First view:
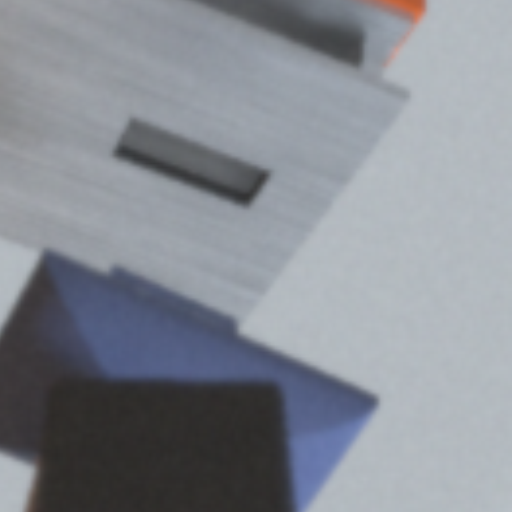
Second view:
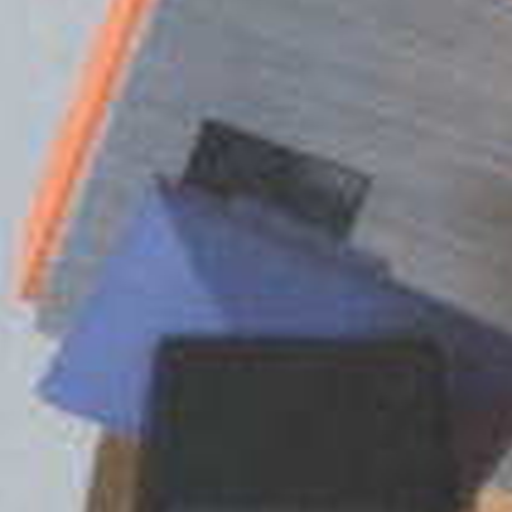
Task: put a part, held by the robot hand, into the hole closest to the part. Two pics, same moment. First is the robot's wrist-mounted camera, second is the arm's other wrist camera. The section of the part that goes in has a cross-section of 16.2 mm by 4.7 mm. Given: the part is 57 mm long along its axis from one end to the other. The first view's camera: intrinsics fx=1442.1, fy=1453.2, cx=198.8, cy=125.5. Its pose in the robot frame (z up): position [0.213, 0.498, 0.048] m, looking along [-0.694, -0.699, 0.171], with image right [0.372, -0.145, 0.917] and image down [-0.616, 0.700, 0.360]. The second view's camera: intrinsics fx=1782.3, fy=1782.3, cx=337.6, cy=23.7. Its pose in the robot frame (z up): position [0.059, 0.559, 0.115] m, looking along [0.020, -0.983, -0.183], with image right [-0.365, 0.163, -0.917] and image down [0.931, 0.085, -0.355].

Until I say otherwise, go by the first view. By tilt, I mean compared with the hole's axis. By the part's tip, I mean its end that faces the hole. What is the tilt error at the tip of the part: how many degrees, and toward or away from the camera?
21° away from the camera

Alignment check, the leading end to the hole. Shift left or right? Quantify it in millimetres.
Left, 0.4 mm

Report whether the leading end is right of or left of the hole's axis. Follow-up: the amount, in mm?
Right, 0.4 mm

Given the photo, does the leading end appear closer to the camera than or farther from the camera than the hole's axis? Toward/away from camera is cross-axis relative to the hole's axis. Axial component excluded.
Closer

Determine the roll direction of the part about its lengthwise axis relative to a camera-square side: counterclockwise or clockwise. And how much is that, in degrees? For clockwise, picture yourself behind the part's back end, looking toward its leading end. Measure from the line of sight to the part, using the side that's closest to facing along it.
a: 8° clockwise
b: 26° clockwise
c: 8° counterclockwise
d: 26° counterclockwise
b

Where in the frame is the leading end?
x=165, y=306

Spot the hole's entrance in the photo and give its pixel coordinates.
x=191, y=164

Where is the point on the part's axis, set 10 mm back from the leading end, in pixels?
x=164, y=355

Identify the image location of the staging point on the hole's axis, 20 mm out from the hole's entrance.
x=166, y=286

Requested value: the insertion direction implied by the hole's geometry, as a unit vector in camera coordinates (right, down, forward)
[0.14, -0.70, 0.70]

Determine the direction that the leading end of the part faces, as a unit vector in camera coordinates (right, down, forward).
[-0.01, -0.42, 0.91]

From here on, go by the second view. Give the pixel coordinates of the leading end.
x=303, y=245

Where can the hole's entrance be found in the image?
x=276, y=182

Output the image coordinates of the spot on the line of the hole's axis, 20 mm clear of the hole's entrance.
x=303, y=218

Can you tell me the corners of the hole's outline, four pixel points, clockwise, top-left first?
x=208, y=122, x=367, y=181, x=343, y=241, x=184, y=183

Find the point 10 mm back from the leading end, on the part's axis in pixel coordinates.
x=302, y=305

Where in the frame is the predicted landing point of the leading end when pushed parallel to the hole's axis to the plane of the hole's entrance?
x=270, y=198

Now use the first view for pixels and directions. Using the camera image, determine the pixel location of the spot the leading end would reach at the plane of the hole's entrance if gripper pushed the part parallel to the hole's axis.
x=196, y=155

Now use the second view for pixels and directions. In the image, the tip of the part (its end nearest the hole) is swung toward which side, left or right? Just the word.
right

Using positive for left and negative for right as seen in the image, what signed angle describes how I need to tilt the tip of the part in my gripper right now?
8°

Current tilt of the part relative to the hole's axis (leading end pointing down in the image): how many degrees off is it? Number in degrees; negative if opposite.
-20

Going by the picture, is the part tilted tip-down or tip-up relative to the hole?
tip-up
